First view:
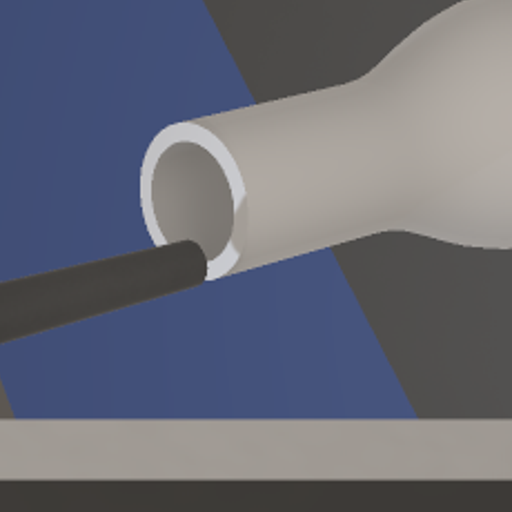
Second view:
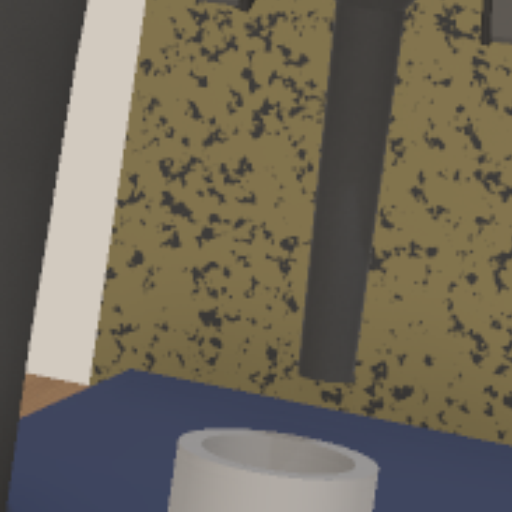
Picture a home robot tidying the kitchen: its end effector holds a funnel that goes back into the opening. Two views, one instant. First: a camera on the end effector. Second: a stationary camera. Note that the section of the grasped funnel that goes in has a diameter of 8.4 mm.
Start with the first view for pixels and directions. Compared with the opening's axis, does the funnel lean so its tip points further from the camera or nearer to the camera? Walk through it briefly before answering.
If it were straight, the funnel would be seen about 53° from end-on
It's seen about 51° from end-on
Its back end leans 53 - 51 = 2° nearer to the camera, so its tip points further from the camera
=> further
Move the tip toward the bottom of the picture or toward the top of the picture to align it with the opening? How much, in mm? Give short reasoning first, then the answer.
Tip at (190, 263), opening at (190, 202)
Gap along the axis ≈ 7.7 mm
Pushed straight in, it lands at (235, 250)
Its miss has a component of 58.0 px toward the bottom of the picture
Scale that way ≈ 6.95 px/mm
Offset = 58.0 / 6.95 = 8.3 mm
=> 8.3 mm up
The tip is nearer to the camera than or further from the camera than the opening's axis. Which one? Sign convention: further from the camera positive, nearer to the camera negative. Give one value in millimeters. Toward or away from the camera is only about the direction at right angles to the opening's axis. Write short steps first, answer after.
The first view: tip at (190, 263), opening at (190, 202)
The second view: tip at (325, 377), opening at (278, 454)
Let g be the gap along the axis, d the offset away from the first view's camera, and s the offset downward in the first view
s ≈ 8.3 mm
In the first view it looks 1.8 mm out along the axis: 0.79 g + 0.61 d - 0.02 s = 1.8
In the second view it looks 9.7 mm out along the axis: 0.98 g - 0.18 d + 0.1 s = 9.7
Solving: g = 7.8 mm, d = -6.9 mm
=> -6.9
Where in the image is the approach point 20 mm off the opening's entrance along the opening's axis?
(74, 232)
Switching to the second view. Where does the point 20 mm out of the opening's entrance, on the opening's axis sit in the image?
(304, 284)
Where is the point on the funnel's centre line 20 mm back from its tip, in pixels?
(345, 209)
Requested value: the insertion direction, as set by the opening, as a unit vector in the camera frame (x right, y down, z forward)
[-0.15, 0.99, 0.06]
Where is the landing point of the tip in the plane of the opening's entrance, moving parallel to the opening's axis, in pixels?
(315, 441)
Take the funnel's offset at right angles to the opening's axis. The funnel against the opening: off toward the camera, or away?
away
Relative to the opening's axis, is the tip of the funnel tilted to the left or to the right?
right
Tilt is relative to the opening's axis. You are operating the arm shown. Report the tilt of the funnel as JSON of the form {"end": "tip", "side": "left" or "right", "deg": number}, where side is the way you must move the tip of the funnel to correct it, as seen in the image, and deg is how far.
{"end": "tip", "side": "left", "deg": 2}
